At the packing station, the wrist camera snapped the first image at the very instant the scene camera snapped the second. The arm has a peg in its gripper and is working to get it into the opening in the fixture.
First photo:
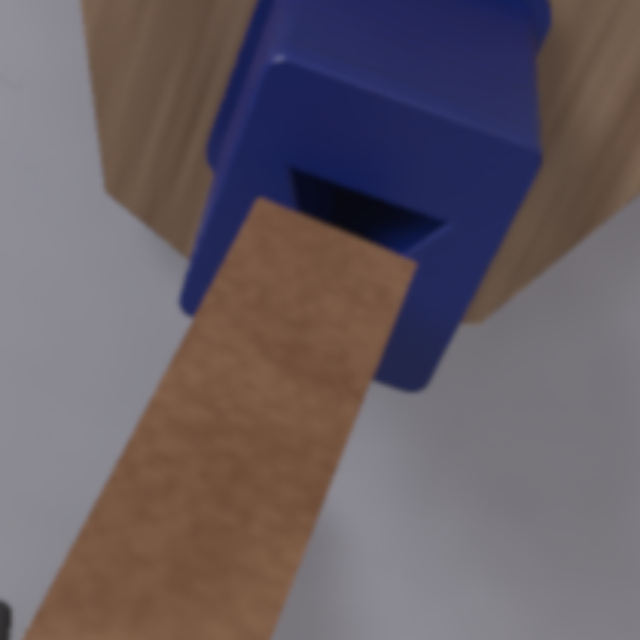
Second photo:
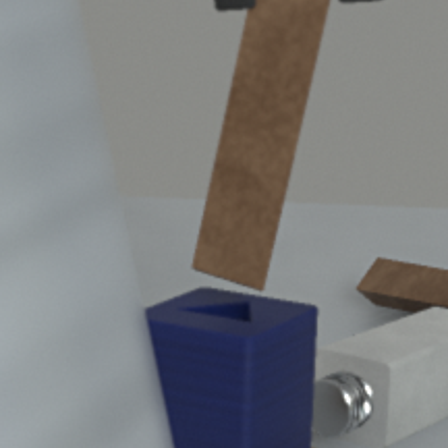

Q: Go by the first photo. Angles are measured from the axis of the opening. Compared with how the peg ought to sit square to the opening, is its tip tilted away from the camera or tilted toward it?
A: Toward it
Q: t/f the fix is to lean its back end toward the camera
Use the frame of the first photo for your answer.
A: true
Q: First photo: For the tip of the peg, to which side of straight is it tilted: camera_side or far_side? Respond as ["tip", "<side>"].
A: ["tip", "camera_side"]
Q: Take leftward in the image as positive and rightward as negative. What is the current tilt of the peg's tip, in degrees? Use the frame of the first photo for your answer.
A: -10°
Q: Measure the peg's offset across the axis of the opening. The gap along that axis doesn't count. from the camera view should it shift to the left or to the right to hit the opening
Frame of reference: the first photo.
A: to the right
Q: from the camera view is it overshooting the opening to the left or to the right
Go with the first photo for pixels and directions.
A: to the left
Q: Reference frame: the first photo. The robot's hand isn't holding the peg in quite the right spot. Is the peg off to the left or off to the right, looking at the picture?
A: It's off to the left.
